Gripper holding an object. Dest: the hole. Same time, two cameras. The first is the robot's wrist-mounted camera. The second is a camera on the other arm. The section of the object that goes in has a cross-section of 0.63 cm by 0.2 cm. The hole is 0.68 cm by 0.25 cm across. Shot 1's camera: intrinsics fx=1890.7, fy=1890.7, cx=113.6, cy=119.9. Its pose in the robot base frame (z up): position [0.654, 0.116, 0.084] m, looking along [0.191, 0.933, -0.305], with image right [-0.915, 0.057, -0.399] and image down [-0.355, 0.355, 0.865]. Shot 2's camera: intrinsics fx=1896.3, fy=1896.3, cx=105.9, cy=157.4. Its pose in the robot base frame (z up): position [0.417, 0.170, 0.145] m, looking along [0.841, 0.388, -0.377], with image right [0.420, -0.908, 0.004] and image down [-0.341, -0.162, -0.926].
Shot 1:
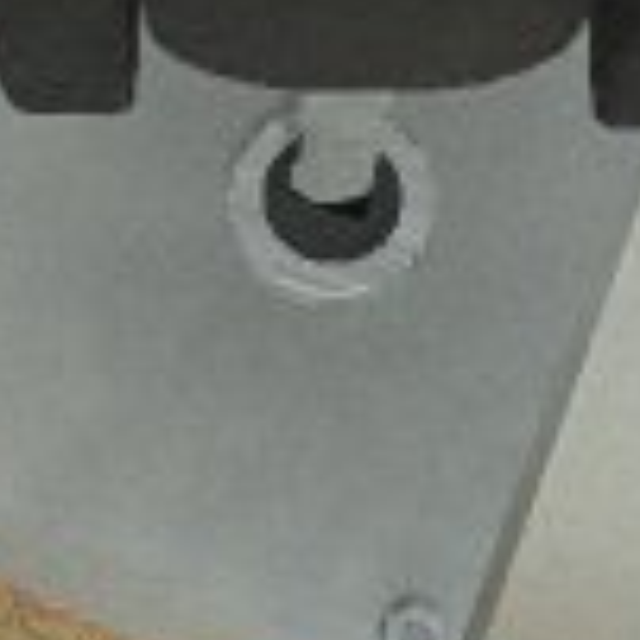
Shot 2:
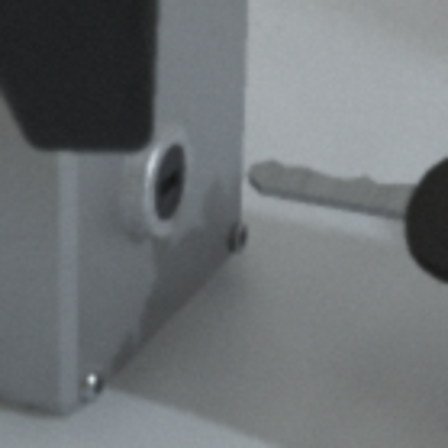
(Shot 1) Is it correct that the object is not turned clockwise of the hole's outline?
Yes

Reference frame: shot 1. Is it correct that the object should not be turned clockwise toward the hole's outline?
No

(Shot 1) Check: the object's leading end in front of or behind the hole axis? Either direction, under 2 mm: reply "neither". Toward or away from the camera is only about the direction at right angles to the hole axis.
In front

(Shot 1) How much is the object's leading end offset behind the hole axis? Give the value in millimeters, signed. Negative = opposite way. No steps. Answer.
-4.0
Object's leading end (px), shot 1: (327, 190)
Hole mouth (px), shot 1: (332, 196)
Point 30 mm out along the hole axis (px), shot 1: (356, 66)
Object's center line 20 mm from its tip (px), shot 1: (343, 99)
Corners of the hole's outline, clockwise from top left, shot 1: (301, 169), (373, 197), (363, 223), (290, 195)
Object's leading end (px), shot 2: (249, 173)
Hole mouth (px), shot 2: (170, 182)
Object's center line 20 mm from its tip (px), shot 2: (377, 196)
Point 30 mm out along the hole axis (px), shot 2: (356, 216)
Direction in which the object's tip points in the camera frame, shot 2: [-0.90, -0.16, 0.39]
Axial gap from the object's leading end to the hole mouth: 13.1 mm
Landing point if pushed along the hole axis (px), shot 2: (169, 159)
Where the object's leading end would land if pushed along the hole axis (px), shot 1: (318, 237)

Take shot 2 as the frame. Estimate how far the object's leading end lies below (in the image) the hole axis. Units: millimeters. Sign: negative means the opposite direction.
-3.5

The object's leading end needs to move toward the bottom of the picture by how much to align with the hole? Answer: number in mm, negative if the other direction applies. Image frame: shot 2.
3.5
